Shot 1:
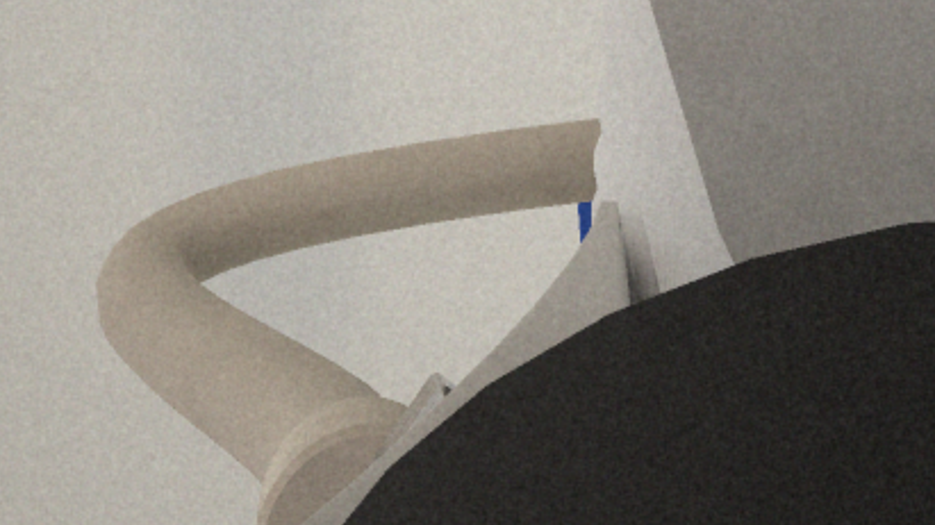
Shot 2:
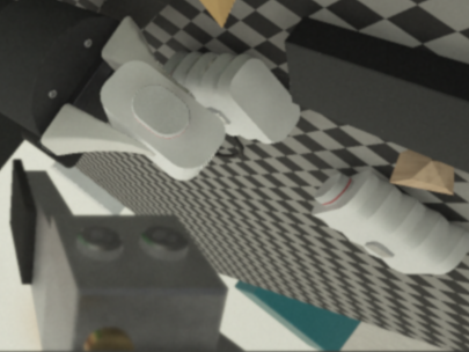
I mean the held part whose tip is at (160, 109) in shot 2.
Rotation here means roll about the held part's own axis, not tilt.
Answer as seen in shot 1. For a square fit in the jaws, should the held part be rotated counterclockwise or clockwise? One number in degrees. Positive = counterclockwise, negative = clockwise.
-8.4
